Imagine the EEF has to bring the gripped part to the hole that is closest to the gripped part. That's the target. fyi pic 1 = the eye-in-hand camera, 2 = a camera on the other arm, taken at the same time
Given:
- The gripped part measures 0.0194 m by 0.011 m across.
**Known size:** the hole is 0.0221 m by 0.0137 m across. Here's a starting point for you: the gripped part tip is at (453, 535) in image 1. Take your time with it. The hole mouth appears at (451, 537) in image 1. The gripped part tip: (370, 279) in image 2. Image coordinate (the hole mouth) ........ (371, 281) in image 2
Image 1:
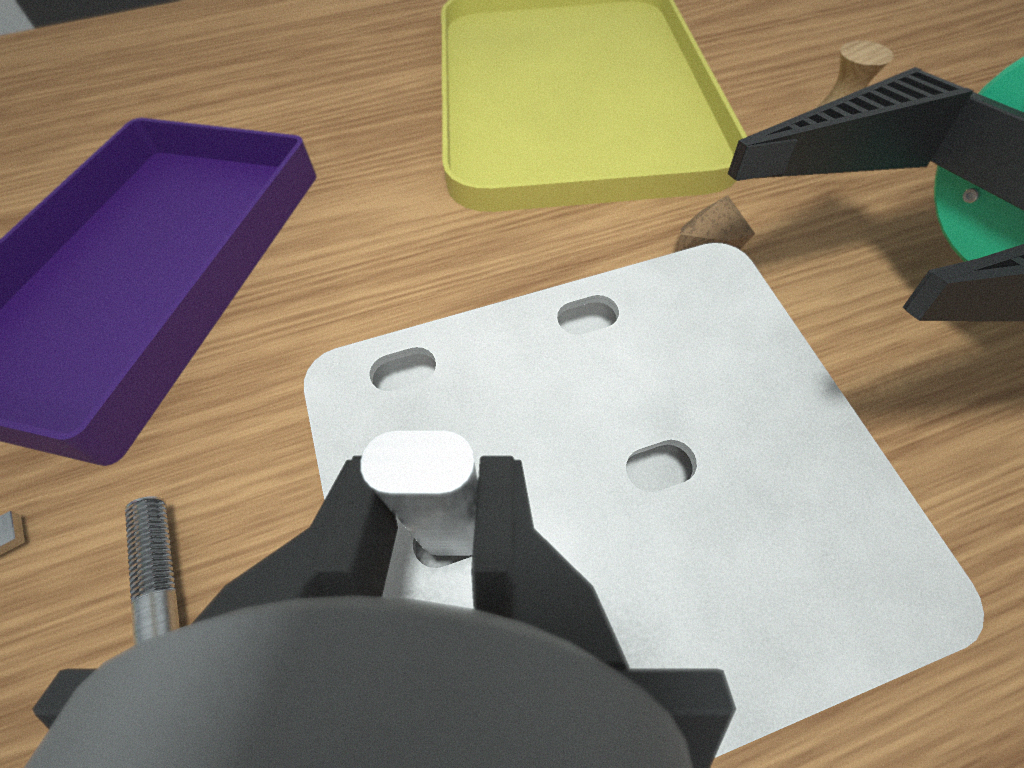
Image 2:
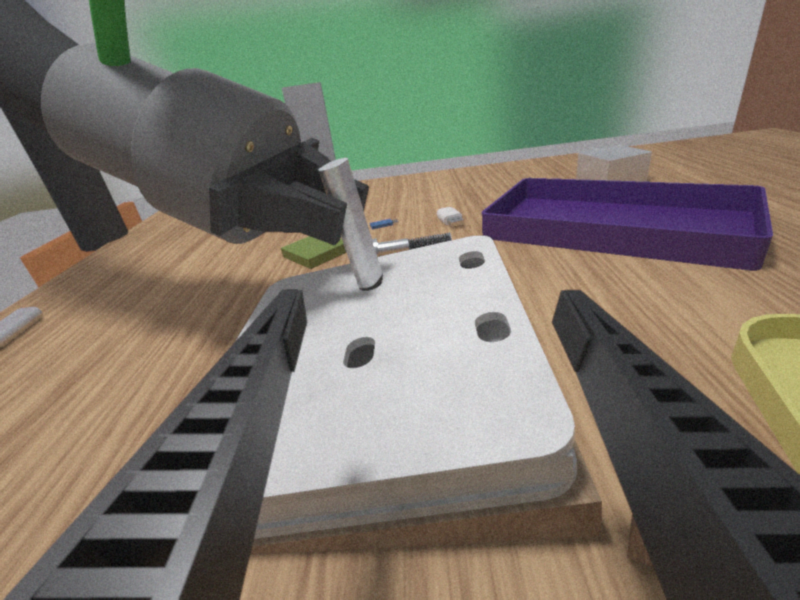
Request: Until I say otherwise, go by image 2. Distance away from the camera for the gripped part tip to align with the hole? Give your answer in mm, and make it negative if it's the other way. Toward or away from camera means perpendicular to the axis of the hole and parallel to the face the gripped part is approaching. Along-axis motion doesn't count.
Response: +1

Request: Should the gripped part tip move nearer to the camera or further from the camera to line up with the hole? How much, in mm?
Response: Further, 1 mm

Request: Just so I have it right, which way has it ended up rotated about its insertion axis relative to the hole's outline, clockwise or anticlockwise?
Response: Clockwise

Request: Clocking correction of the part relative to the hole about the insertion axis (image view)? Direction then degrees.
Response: CCW 19 deg

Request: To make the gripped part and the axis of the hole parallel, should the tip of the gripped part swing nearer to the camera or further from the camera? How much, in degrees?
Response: 0 deg
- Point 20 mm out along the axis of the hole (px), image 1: (443, 522)
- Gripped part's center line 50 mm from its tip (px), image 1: (429, 485)
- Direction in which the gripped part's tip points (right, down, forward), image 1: [0.00, 0.45, 0.89]
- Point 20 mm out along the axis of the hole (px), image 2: (361, 249)
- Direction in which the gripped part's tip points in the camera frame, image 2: [0.24, 0.84, 0.48]
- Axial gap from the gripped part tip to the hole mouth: 2 mm
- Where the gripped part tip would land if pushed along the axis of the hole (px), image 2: (371, 282)
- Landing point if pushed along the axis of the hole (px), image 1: (454, 536)
